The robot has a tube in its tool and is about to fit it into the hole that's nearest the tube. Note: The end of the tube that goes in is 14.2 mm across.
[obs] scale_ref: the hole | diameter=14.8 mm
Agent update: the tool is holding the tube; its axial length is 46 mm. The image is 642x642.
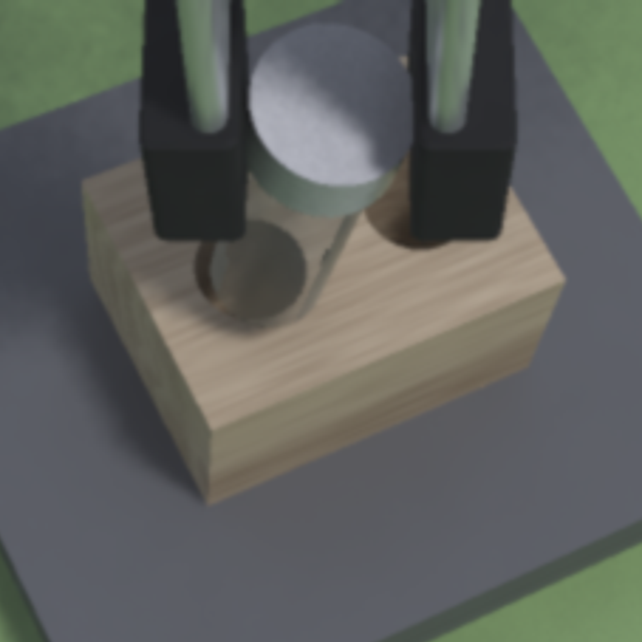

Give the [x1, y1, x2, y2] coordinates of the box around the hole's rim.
[193, 218, 307, 319]

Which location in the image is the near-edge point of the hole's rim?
[245, 319]

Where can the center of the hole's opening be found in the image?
[250, 268]

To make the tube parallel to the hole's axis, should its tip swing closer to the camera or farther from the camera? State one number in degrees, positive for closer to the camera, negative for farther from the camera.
+8

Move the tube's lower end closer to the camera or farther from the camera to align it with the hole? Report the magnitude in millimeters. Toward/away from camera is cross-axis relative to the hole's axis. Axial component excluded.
4.7 mm farther

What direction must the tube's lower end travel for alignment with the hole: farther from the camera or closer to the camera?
Farther

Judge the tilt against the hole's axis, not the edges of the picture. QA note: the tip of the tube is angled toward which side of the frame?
Left

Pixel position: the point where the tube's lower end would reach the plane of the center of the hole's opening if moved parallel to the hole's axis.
[263, 302]

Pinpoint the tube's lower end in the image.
[266, 276]

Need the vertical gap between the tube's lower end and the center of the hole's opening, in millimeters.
6.6

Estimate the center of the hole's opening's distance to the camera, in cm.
22.8 cm

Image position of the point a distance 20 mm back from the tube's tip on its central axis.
[292, 211]

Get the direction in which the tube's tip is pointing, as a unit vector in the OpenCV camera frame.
[-0.18, 0.14, 0.97]

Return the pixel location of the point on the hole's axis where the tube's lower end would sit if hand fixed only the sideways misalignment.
[253, 241]

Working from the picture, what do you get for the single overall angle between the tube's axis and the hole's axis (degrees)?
10

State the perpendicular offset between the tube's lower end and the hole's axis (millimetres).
5.2
